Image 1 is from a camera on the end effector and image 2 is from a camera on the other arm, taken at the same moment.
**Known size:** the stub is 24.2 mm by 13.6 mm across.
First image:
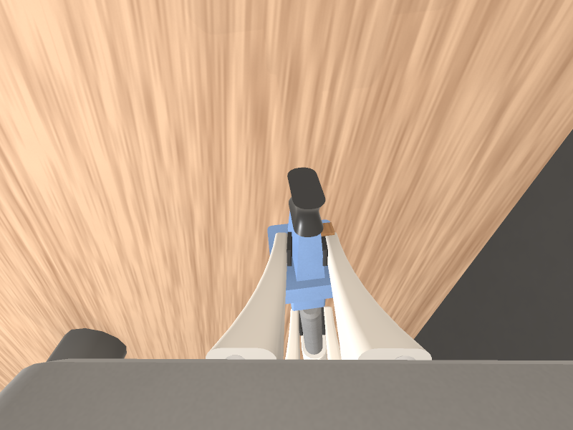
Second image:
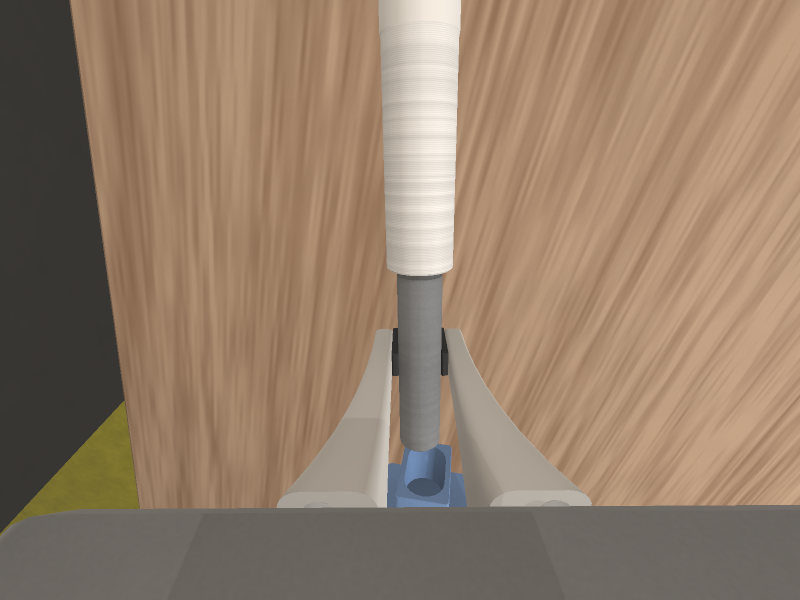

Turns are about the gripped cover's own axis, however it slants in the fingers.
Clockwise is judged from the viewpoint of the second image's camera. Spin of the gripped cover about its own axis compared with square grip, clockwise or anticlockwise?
clockwise

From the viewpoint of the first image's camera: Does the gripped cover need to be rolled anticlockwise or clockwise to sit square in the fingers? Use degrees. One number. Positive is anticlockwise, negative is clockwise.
-8.1
